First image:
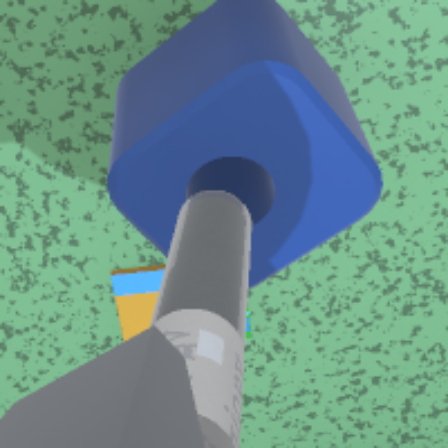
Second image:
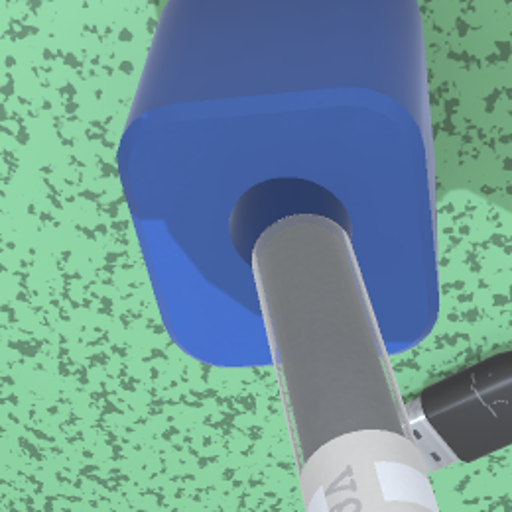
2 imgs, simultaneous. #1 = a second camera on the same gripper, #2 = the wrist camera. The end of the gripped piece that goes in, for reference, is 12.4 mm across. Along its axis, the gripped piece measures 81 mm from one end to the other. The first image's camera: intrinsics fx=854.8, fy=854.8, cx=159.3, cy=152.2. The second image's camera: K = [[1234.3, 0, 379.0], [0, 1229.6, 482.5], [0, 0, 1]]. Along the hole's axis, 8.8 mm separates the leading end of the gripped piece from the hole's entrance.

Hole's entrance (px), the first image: [230, 194]
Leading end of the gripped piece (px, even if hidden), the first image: [214, 221]
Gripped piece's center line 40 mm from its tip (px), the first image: [194, 353]
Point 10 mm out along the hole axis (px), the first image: [234, 227]
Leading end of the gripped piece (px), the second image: [301, 253]
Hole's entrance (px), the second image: [290, 231]
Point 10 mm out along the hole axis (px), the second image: [285, 276]
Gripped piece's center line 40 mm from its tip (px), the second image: [362, 477]
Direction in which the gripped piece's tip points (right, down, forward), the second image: [-0.20, -0.69, 0.70]
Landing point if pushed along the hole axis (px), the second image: [305, 214]
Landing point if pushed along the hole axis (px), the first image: [212, 193]
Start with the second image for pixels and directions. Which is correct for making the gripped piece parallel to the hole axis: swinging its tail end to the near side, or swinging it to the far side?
Far side
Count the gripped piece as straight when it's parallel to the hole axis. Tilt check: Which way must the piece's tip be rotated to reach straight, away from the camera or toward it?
The tip must be rotated 2° toward the camera.
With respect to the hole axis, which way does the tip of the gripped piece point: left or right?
Left
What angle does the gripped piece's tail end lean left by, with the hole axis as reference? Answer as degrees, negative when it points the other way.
-12
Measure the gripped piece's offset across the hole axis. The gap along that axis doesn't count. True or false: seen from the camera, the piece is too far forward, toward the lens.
True
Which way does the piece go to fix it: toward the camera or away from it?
Away from the camera, 2.8 mm.
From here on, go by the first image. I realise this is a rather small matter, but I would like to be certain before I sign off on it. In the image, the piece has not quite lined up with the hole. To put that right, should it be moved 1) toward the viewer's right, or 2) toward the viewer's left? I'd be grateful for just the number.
1
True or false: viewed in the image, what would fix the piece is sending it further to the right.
True
